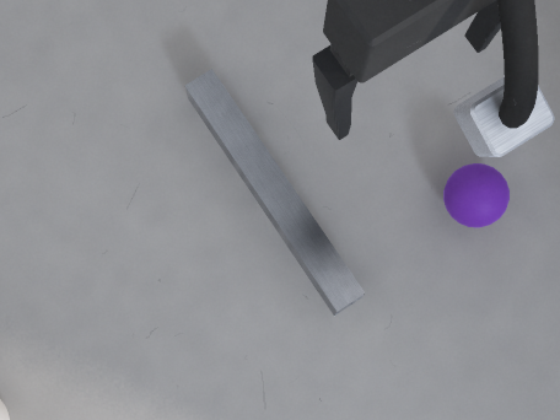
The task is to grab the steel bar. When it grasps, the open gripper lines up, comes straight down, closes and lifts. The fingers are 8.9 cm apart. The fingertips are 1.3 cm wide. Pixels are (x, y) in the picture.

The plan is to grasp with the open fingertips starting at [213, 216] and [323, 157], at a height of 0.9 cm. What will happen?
It's held firmly, and lifts cleanly.
